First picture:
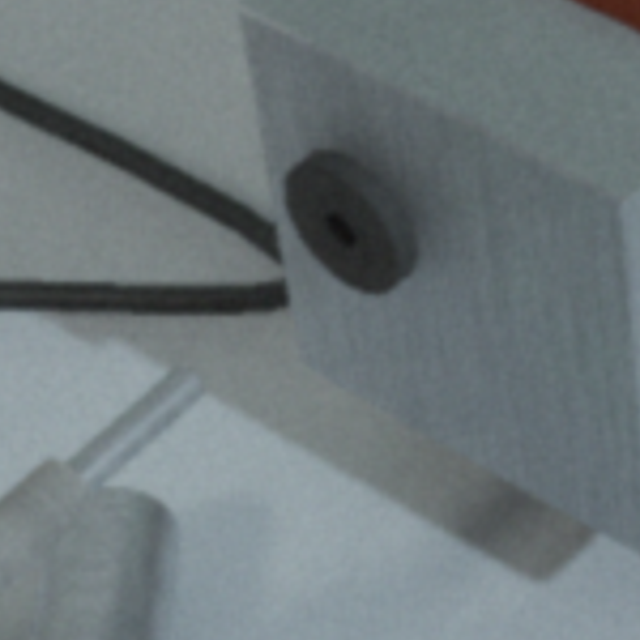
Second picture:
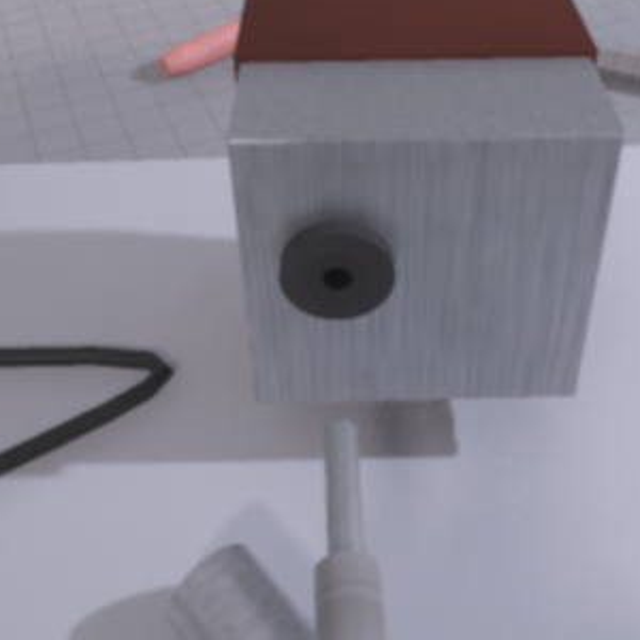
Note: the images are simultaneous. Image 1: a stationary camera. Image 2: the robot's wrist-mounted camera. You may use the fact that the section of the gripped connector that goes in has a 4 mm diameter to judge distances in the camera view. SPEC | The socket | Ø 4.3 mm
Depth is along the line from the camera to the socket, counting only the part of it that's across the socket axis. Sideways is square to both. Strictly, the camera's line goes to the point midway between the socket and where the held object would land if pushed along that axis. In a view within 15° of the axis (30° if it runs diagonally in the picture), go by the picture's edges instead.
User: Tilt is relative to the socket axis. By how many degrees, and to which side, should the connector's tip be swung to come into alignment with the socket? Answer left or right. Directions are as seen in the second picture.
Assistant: 2 degrees, right
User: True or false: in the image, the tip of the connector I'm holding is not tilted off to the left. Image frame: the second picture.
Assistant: False
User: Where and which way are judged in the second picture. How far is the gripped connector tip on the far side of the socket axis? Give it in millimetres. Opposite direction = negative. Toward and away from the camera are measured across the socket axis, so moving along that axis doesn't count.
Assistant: 3.1
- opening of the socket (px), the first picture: [340, 230]
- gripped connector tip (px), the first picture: [193, 378]
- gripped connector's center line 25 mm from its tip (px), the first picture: [18, 531]
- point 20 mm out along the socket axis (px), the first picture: [203, 340]
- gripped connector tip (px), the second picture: [339, 427]
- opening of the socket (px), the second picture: [337, 278]
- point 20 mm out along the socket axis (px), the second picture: [336, 393]
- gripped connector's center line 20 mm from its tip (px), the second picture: [348, 589]
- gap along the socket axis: 22.4 mm
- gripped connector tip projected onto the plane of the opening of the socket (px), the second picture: [339, 295]
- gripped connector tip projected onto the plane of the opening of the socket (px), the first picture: [346, 253]
